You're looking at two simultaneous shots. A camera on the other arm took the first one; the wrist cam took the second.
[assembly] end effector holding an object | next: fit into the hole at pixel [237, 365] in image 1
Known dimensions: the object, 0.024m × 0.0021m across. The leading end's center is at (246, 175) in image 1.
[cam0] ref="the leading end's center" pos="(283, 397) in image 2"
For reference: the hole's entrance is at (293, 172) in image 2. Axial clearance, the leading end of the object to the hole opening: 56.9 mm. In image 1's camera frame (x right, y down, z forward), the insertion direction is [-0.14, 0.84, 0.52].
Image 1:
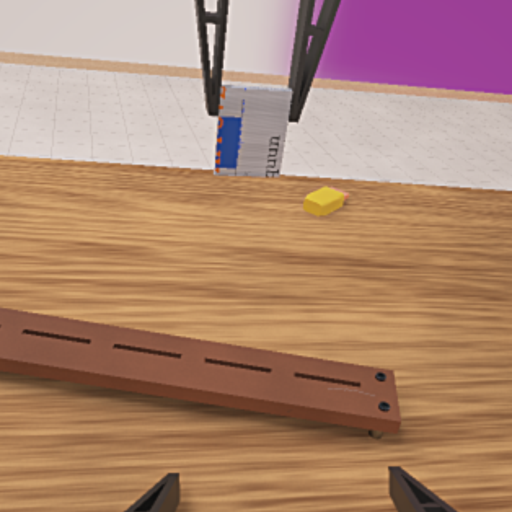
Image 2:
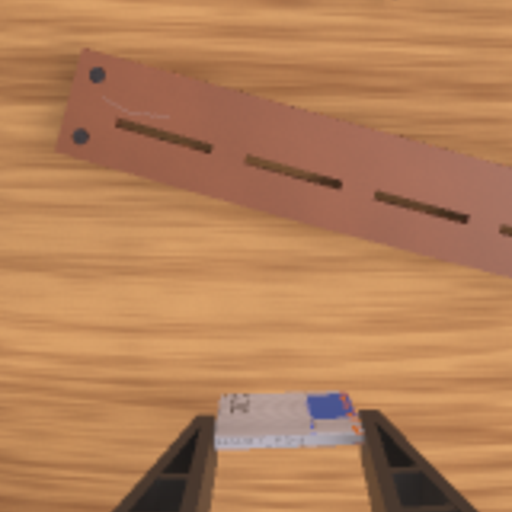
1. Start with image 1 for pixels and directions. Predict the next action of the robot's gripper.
Swing the object's rear end 5.6 degrees farther from the camera, pivoting on its leading end. Roll it 17.3 degrees clockwise, as seen from its rear end. Move the object 0.5 cm right and 3.8 cm closer to the camera. Then push it straight in.

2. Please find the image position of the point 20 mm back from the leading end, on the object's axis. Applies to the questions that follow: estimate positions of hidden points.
(252, 122)

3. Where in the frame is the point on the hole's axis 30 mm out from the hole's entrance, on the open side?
(247, 295)

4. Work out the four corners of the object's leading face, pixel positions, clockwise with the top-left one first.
(213, 173), (278, 174), (279, 177), (214, 175)

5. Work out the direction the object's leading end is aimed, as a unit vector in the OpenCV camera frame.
[-0.14, 0.79, 0.60]

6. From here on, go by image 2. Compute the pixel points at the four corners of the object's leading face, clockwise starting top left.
(220, 394), (346, 390), (346, 400), (221, 404)

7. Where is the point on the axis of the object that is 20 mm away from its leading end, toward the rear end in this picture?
(287, 423)

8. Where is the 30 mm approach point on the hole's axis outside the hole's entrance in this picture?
(295, 185)

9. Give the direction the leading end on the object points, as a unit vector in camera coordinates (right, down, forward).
[-0.03, 0.08, 1.00]

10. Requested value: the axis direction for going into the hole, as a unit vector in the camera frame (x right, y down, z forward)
[0.00, -0.01, 1.00]

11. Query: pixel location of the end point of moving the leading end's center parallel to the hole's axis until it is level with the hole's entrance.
(282, 325)

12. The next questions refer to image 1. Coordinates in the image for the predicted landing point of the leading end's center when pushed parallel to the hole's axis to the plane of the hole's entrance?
(231, 304)
